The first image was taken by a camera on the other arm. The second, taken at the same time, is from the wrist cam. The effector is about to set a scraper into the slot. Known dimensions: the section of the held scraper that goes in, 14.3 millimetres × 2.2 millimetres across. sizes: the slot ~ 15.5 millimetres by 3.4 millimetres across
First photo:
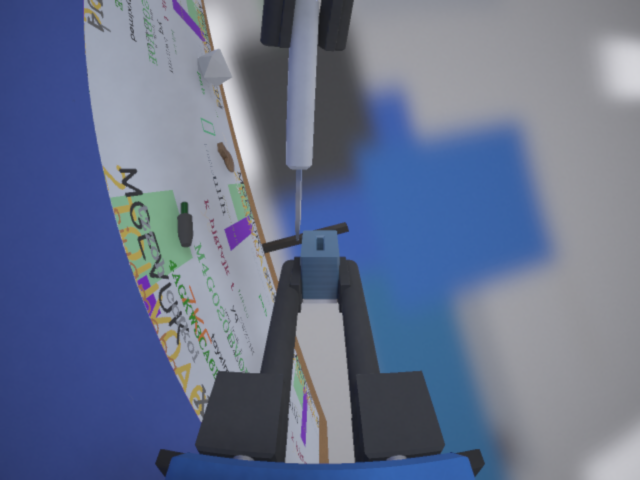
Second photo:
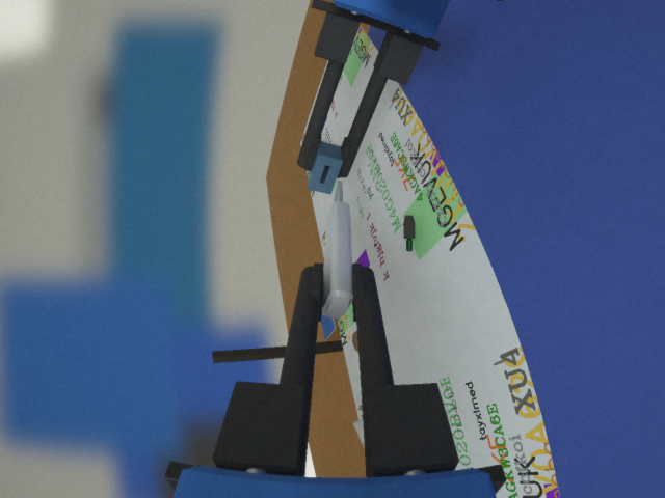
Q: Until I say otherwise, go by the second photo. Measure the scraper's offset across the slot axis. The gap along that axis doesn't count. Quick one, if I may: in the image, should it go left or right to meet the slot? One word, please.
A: left
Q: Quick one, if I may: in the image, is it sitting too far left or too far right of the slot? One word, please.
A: right
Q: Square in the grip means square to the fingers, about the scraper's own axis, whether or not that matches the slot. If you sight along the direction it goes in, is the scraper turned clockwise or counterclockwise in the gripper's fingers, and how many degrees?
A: Clockwise, 17.0 degrees
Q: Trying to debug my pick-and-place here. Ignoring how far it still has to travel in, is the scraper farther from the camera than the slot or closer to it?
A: Farther
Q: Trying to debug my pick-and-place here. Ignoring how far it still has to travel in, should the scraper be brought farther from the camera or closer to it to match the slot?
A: Closer
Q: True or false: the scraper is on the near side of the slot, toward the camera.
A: False
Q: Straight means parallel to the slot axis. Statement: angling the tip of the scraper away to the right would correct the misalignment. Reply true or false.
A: false
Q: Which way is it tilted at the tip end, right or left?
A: right
